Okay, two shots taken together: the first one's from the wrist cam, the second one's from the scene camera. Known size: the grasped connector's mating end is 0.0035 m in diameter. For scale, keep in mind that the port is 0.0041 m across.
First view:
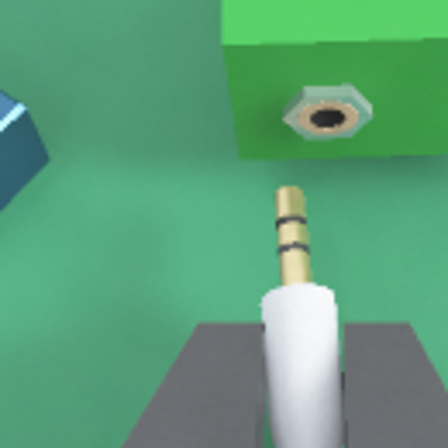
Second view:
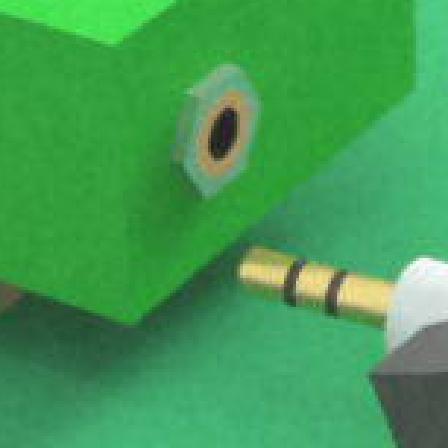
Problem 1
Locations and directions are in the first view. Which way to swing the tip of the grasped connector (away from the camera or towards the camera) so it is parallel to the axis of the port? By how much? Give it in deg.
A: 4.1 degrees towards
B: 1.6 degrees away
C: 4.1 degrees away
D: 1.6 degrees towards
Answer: D
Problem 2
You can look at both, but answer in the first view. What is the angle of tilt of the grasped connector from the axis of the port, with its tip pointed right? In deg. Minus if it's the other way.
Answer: -3.0
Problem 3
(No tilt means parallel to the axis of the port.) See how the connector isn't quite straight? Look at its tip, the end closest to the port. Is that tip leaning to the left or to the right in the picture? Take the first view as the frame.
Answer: Left
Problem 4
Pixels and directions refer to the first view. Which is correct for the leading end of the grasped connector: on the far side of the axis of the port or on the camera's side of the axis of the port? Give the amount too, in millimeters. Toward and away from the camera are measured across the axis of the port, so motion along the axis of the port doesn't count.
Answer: 8 mm to the far side
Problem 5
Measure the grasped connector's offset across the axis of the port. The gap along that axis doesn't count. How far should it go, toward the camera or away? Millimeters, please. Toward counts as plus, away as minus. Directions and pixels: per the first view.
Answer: +8 mm
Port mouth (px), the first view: (327, 118)
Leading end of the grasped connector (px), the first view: (288, 190)
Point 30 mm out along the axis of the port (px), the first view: (339, 374)
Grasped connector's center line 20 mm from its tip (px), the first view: (301, 351)
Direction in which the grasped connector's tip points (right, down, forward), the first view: [-0.09, -0.86, 0.51]
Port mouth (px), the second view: (223, 134)
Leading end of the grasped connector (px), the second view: (246, 269)
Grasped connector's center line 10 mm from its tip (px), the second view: (363, 300)
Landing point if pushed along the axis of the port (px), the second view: (191, 251)
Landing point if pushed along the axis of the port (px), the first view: (287, 154)
